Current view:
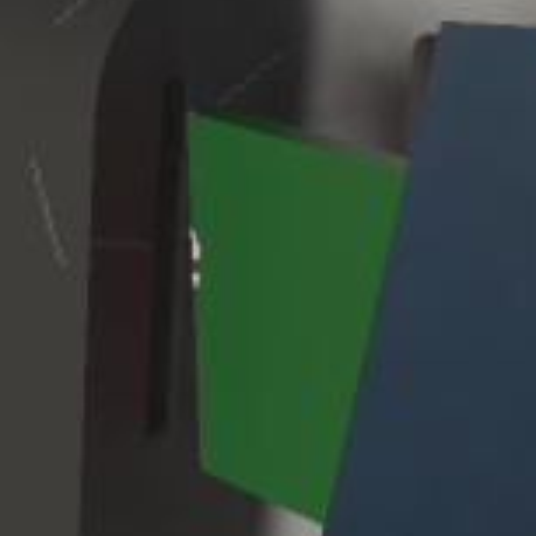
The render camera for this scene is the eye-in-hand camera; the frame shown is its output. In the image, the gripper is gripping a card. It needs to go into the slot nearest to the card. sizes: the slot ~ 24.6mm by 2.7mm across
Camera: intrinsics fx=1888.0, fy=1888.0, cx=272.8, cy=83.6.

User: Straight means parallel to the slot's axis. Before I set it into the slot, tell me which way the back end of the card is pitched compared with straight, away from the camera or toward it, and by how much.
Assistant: Toward the camera by 16°
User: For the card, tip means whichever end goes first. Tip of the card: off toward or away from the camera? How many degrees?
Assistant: Away, 16°
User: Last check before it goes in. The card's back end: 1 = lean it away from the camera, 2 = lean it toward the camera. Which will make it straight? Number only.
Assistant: 1
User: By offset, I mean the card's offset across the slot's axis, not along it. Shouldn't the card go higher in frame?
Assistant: Yes
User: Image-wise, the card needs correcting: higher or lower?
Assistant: Higher
